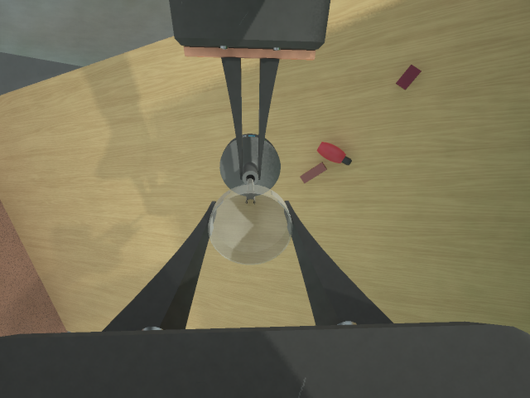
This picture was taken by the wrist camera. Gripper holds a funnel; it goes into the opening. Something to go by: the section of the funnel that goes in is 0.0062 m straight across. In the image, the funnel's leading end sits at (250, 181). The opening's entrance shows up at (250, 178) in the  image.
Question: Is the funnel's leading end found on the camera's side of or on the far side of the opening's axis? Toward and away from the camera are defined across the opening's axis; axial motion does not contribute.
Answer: Camera's side
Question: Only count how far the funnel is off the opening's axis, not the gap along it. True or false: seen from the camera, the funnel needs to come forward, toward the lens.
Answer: False
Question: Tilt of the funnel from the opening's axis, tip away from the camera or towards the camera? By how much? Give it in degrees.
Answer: 0°
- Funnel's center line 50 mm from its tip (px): (250, 207)
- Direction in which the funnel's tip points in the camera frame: [-0.04, -0.42, 0.91]
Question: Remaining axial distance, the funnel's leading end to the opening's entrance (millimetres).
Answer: Unclear at this size: about 13 to 34 mm. A closer look would settle it.
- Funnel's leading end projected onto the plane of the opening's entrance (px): (250, 174)
